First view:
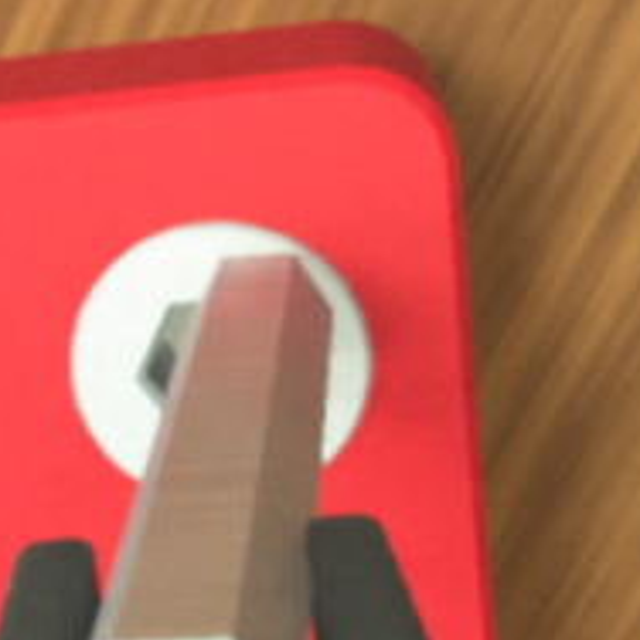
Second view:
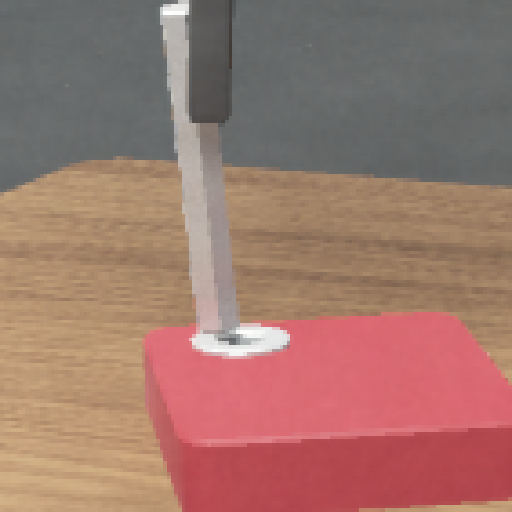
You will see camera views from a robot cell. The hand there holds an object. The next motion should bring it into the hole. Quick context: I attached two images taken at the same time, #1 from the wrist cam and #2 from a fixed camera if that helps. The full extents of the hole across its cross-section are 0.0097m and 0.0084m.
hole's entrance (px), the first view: (221, 370)
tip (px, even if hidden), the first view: (261, 313)
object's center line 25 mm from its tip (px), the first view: (237, 436)
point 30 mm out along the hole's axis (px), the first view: (214, 572)
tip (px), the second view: (218, 327)
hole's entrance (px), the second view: (241, 337)
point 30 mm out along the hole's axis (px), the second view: (235, 183)
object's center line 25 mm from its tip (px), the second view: (204, 202)
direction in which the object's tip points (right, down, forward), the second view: [0.07, 0.90, 0.42]
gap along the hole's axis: 1.4 mm
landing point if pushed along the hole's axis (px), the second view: (218, 334)
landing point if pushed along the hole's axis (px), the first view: (261, 306)
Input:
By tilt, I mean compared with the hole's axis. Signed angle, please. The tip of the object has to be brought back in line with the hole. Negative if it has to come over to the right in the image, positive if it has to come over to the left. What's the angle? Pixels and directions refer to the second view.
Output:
4°
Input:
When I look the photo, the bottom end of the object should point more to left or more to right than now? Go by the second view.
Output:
left
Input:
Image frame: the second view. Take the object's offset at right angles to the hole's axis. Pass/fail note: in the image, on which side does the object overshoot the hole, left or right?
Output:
Left
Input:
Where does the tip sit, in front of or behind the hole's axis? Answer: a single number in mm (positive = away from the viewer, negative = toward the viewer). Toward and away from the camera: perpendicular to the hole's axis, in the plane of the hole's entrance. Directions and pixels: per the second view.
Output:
2.5
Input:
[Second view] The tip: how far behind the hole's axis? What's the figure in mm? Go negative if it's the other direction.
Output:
2.5
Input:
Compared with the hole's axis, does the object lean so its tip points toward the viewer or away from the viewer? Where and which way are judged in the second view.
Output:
away
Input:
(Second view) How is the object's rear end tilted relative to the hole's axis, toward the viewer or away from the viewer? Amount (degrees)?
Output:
3° toward
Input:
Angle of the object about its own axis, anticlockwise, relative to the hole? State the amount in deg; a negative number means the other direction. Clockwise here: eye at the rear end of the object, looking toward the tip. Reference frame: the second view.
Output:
-2
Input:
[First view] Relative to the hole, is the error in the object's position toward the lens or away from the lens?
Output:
Toward the lens
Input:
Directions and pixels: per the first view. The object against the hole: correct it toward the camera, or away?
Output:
away
